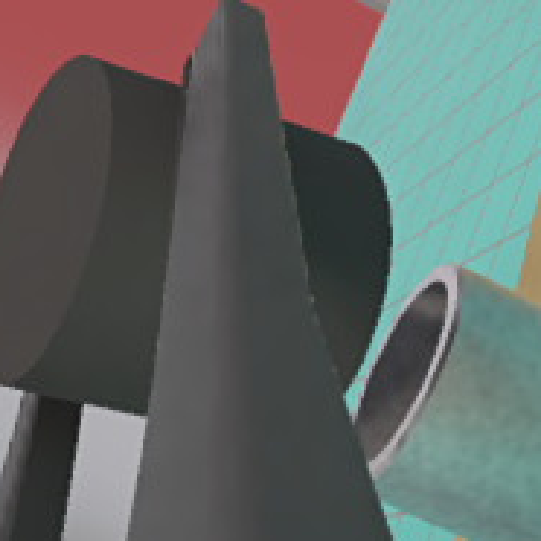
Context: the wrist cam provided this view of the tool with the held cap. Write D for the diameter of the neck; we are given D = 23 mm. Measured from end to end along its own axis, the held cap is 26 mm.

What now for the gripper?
Tilt the held cap's tail end 9° toward the top of the picture and 18° further from the camera, pivoting on its leading end. Move the held cap 3.1 mm toward the bottom of the picture and 1.0 mm further from the camera. Then slide it straight on.
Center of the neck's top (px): (397, 372)
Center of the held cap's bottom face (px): (304, 291)
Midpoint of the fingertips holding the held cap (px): (136, 209)
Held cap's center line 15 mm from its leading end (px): (157, 251)
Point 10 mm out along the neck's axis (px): (301, 328)
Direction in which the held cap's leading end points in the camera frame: [0.87, 0.24, 0.43]
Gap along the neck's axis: 11.4 mm
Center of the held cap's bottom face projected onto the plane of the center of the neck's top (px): (414, 343)
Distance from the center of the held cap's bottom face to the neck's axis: 3.3 mm
